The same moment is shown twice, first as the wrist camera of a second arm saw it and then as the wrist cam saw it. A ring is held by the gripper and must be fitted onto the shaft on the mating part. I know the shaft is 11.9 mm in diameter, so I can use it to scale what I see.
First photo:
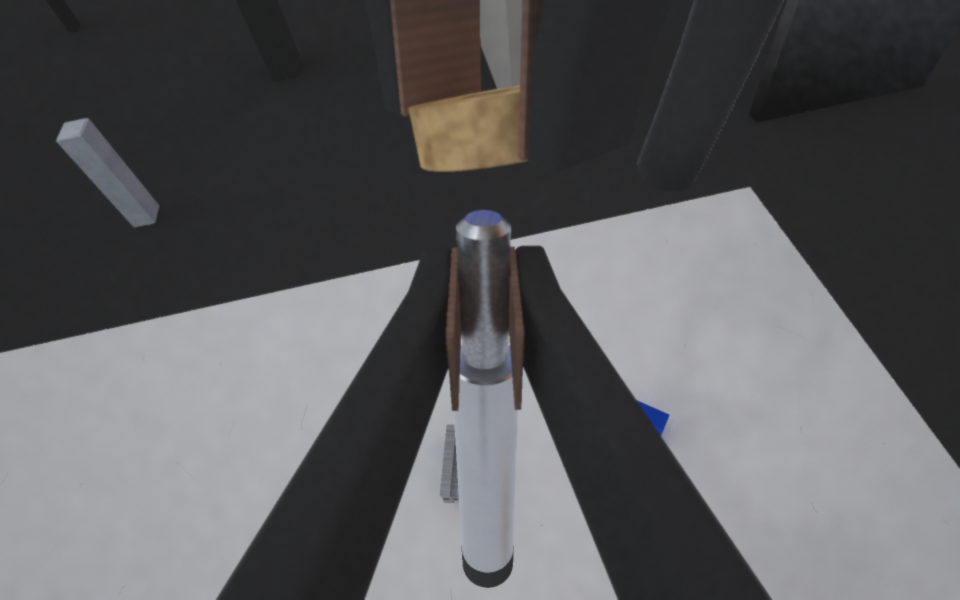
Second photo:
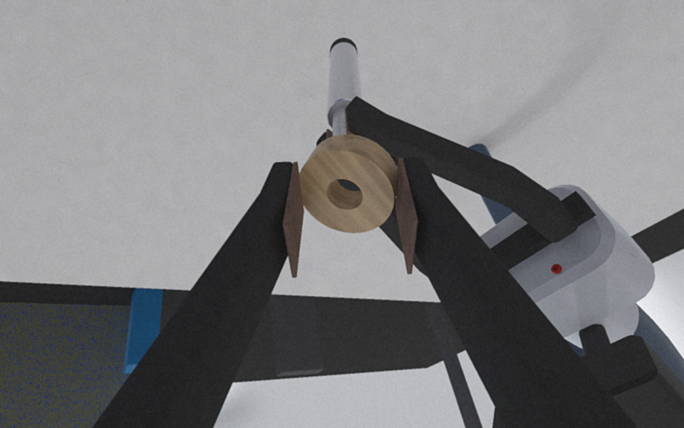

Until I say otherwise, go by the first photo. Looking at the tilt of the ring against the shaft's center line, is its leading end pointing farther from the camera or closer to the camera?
Closer

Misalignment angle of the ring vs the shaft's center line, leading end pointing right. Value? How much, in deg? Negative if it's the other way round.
+9

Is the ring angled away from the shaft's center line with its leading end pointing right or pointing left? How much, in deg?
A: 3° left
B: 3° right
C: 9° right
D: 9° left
C

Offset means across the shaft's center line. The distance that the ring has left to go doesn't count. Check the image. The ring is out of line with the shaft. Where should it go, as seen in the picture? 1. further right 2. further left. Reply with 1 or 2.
2

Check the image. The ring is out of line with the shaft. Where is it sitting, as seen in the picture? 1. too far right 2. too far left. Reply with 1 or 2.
1
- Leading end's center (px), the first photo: [501, 152]
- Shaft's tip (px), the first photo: [483, 218]
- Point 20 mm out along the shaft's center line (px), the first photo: [482, 125]
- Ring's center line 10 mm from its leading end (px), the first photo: [493, 100]
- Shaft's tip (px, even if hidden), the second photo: [346, 163]
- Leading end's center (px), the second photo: [352, 176]
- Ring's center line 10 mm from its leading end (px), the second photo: [345, 192]
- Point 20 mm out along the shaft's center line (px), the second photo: [347, 194]
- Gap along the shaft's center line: 0.0142 m
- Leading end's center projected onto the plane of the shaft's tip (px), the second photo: [351, 155]
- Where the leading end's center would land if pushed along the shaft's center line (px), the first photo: [501, 216]

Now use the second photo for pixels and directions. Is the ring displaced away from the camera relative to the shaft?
No

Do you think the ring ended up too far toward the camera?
Yes
